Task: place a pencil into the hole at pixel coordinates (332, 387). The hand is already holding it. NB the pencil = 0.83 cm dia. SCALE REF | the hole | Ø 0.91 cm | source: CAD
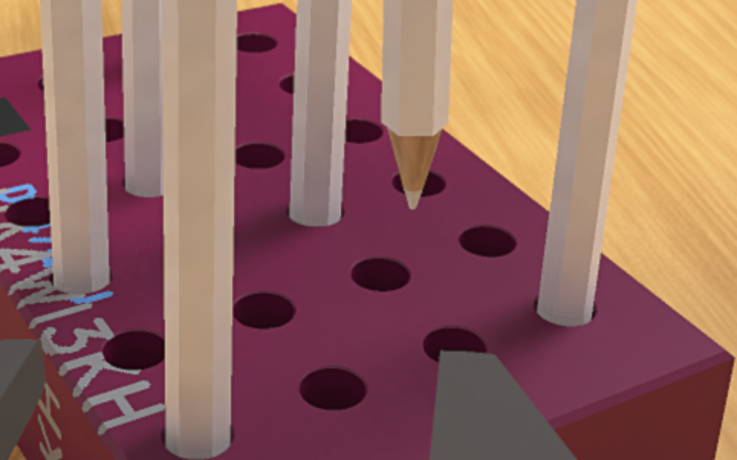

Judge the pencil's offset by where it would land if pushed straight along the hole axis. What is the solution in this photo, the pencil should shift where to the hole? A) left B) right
A

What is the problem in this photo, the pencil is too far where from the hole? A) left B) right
B

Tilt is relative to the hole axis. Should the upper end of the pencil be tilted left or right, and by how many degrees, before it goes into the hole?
Right, 2.5 degrees
